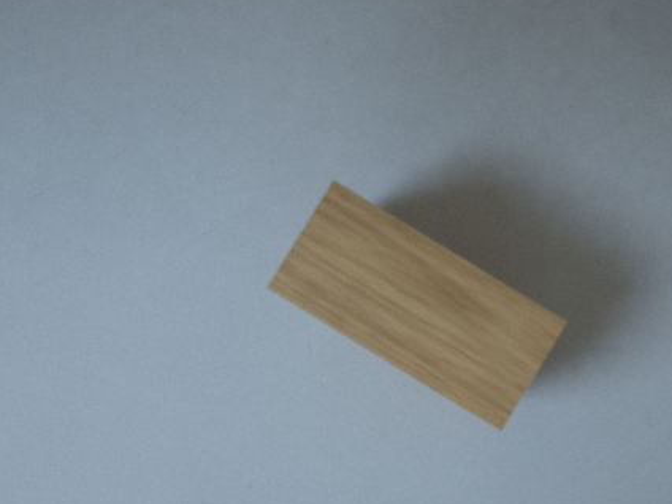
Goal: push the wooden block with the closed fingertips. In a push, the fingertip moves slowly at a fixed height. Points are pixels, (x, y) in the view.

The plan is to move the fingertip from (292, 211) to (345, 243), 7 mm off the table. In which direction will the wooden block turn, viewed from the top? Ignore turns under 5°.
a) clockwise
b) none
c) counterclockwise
b
